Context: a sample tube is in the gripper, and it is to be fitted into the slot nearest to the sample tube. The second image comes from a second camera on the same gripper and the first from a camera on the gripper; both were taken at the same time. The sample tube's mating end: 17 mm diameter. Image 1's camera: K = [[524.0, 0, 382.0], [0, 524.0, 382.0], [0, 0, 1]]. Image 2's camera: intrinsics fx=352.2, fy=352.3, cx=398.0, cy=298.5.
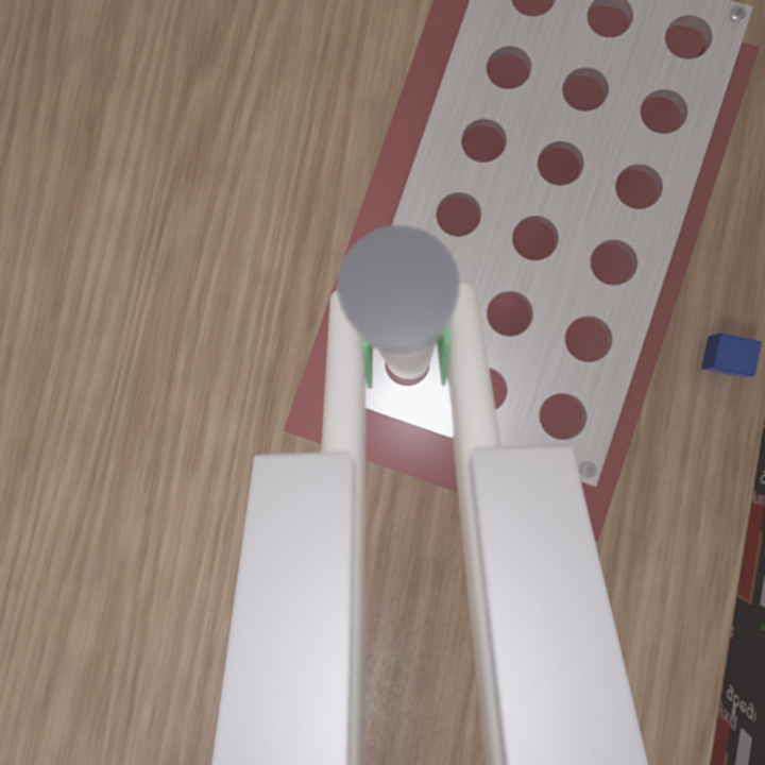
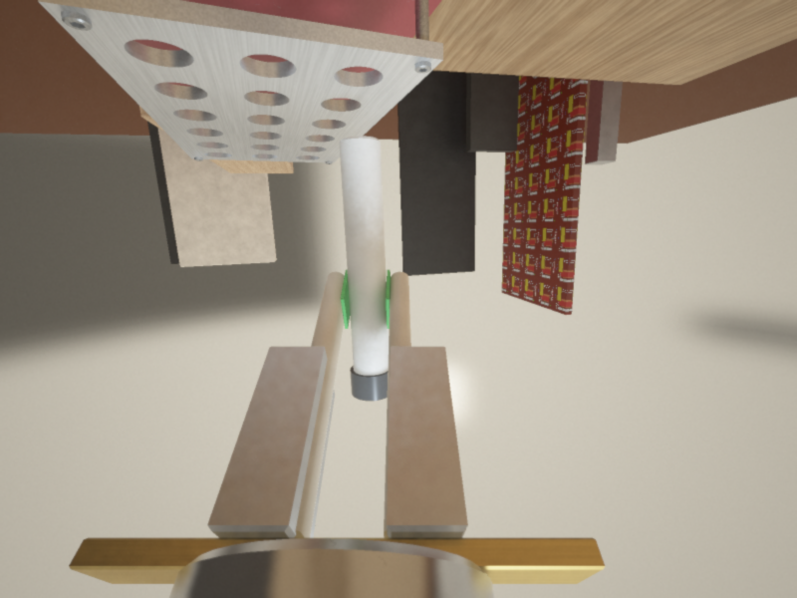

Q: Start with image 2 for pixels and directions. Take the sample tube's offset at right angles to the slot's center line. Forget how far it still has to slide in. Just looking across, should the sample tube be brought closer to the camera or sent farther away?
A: closer

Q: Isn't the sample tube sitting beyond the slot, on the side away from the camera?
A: Yes

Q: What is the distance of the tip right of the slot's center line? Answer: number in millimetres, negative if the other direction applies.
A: -0.9

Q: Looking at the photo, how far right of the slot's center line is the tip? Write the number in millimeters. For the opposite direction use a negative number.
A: -0.9

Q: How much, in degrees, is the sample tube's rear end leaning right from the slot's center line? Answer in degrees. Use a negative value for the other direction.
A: 0.0
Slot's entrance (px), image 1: x=407, y=364
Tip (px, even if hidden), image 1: x=408, y=356
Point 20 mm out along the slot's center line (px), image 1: x=406, y=359
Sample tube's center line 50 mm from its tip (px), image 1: x=405, y=337
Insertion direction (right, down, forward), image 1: [0.07, 0.06, 1.00]
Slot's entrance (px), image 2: x=358, y=77
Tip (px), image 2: x=359, y=140
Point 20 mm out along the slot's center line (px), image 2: x=361, y=131
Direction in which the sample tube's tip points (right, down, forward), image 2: [-0.03, -0.98, -0.20]
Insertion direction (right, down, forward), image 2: [-0.03, -0.98, -0.20]
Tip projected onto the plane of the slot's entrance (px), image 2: x=356, y=78
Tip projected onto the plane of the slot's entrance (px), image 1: x=409, y=362
